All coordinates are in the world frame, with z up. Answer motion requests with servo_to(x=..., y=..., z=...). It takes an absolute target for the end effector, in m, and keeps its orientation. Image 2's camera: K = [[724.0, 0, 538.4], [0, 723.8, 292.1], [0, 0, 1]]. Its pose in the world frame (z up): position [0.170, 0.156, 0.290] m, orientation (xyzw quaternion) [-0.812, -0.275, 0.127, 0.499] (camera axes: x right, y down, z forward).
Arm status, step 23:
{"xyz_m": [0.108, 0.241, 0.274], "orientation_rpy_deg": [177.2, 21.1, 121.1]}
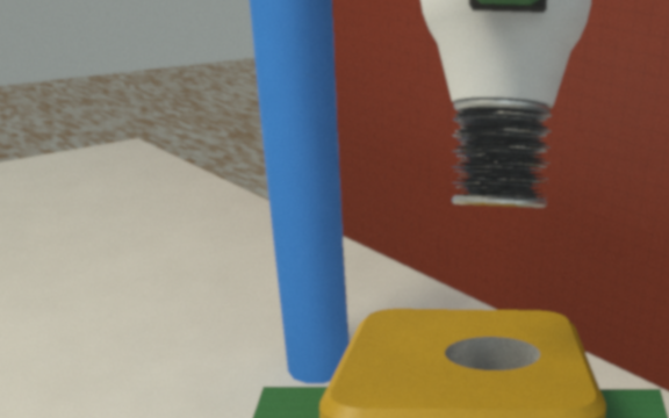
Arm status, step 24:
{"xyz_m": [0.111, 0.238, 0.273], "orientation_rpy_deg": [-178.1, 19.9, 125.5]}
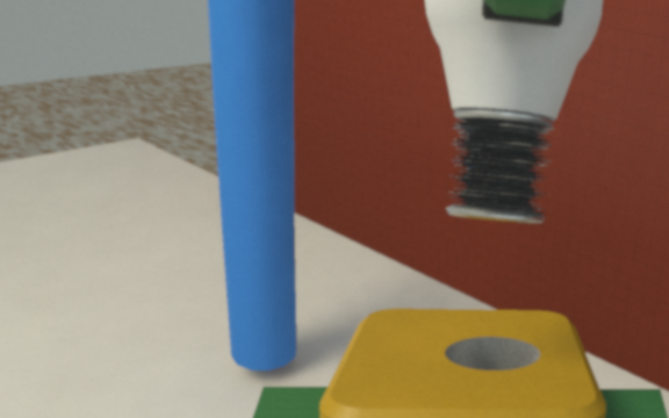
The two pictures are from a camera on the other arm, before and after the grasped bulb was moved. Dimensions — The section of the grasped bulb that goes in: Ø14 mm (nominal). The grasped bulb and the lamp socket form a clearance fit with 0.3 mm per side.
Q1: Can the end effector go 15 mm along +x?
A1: servo_to(x=0.126, y=0.238, z=0.273)

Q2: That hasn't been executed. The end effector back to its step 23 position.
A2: servo_to(x=0.108, y=0.241, z=0.274)

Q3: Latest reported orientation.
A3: [-178.1, 19.9, 125.5]
